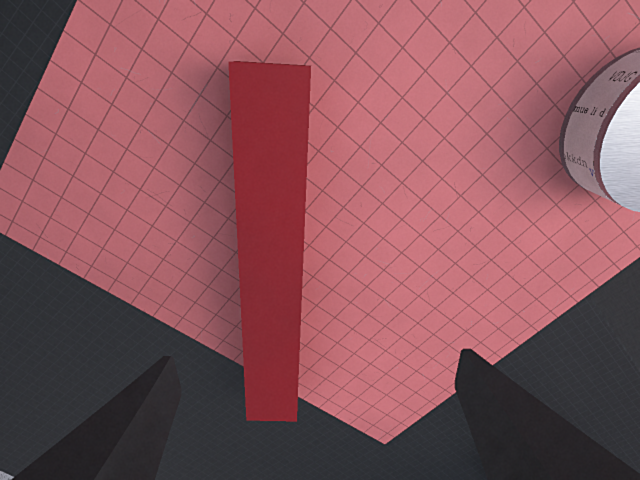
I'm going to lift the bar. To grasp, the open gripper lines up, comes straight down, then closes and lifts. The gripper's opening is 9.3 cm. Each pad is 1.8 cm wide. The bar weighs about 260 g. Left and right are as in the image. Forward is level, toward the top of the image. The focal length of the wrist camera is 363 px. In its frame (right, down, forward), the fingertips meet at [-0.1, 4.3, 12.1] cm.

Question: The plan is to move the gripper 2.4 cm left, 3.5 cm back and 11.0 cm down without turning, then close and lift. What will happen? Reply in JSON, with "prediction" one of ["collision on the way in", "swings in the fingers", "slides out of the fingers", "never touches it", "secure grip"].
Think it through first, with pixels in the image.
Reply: Open fingertips: [205, 282] and [349, 278]
Their height above the table: 2.1 cm
Way in: clear.
The fingers overlap it by 0.8 cm from their tips.
Width at the pads: 3.9 cm
Once gripped, the pads press on it head-on.
Weight: about 260 g
Center of mass: [273, 273], 0.1 cm horizontally from the middle of where it's gripped
The pads can hold that.
Answer: {"prediction": "secure grip"}

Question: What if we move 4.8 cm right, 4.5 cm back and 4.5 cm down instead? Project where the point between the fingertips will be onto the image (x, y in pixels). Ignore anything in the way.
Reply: [411, 365]

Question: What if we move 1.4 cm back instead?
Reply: [318, 398]
